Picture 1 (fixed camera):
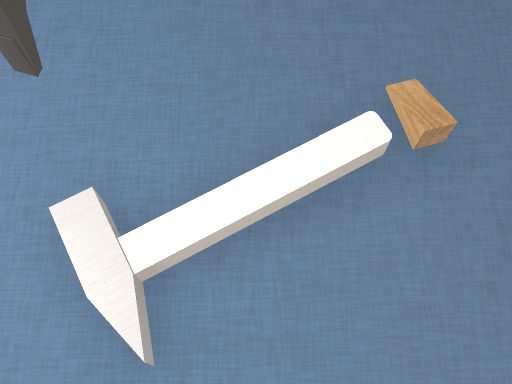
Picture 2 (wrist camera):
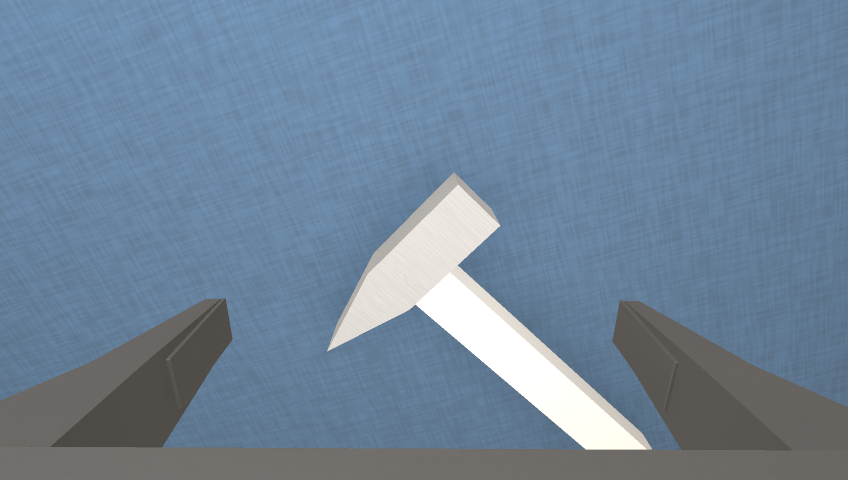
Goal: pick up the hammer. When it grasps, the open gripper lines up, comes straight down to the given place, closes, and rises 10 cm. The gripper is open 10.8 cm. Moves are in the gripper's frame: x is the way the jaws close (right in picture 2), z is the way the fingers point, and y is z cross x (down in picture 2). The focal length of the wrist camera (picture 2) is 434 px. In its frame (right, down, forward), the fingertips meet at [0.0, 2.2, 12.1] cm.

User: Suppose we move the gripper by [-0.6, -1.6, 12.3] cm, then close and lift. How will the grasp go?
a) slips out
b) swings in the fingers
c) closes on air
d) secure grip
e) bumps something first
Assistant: a

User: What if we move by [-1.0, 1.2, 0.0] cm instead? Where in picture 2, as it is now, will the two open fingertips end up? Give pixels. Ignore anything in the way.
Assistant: [200, 354] and [574, 356]
